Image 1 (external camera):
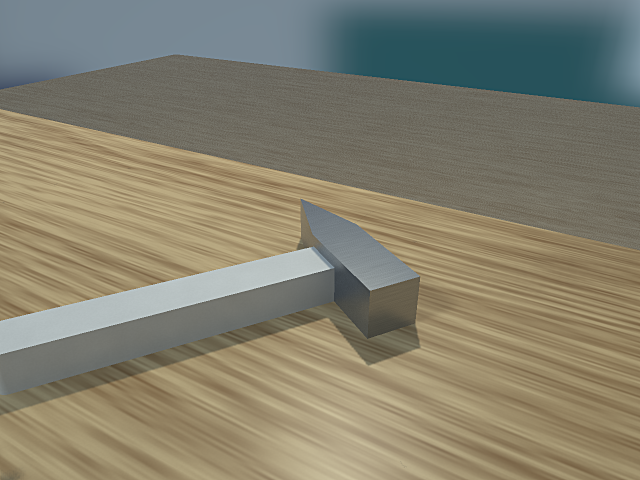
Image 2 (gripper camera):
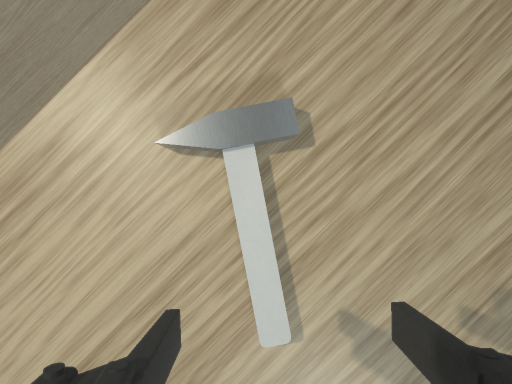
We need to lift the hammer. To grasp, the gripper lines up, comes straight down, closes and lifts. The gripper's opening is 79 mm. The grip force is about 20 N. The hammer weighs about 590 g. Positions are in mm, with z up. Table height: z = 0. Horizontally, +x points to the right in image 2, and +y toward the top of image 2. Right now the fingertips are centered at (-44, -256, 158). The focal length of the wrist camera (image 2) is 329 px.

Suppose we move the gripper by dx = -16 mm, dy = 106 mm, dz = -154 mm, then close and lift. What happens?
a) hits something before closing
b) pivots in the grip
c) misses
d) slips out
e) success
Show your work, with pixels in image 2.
Open fingertips: (200, 122) and (295, 119)
Their height above the table: 4 mm
Way in: a finger hits the hammer at (196, 126).
Answer: a

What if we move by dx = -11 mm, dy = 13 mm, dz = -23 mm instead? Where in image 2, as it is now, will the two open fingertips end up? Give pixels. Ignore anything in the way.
(166, 276) and (344, 271)

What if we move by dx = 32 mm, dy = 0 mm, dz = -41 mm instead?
(263, 291) and (420, 286)
